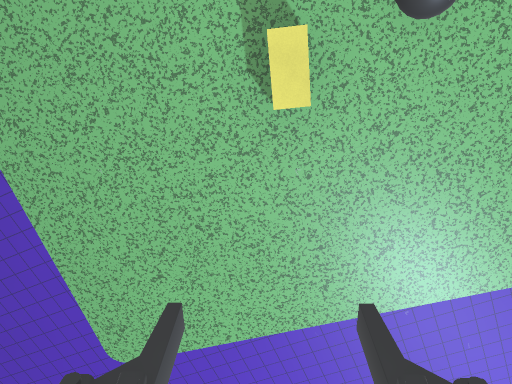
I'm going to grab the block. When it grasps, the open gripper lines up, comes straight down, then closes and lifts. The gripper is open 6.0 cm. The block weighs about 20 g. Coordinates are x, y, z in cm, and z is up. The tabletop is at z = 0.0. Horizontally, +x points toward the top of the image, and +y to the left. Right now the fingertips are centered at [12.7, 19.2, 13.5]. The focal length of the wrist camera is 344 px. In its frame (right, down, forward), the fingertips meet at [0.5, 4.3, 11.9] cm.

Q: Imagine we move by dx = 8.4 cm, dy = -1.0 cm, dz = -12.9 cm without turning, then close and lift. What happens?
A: It's held firmly, and lifts cleanly.
